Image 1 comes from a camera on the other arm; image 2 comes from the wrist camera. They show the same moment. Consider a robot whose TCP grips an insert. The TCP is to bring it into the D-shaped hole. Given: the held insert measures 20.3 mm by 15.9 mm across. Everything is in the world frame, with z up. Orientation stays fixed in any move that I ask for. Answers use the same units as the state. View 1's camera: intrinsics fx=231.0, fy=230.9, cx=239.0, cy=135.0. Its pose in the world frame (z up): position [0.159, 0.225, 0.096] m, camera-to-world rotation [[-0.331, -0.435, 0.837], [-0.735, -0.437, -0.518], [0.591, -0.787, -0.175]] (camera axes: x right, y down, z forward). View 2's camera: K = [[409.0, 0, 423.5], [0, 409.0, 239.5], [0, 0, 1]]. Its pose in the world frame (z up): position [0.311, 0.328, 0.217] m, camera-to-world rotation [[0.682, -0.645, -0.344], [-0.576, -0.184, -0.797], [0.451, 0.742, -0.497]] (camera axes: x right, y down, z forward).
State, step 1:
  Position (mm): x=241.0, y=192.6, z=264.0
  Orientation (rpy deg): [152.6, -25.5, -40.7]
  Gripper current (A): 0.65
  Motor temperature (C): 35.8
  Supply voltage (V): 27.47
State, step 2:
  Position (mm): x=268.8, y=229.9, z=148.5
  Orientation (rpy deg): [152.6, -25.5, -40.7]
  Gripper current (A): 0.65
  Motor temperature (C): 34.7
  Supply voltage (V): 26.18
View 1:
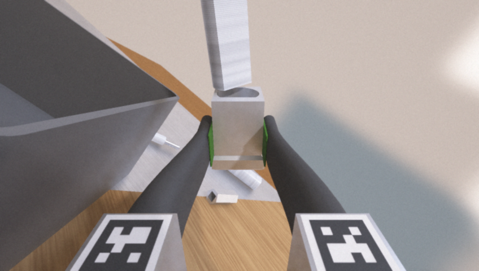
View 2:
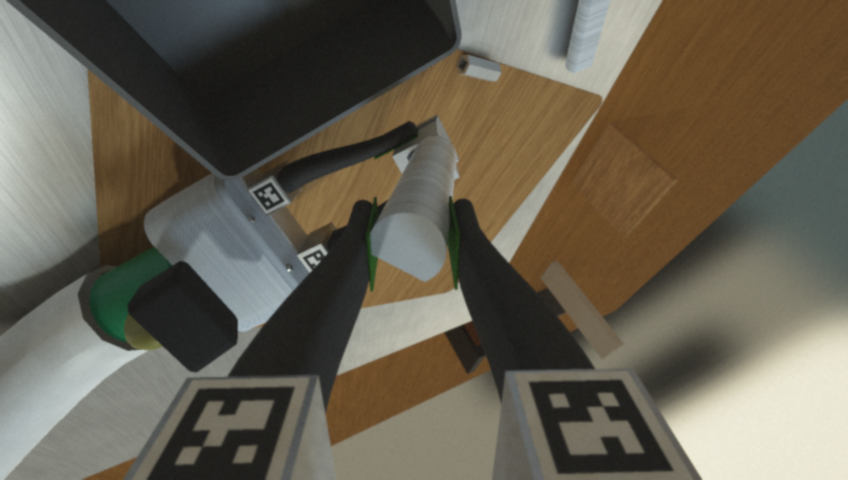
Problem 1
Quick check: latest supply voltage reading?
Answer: 26.18 V
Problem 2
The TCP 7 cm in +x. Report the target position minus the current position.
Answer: x=70.0, y=0.0, z=0.0
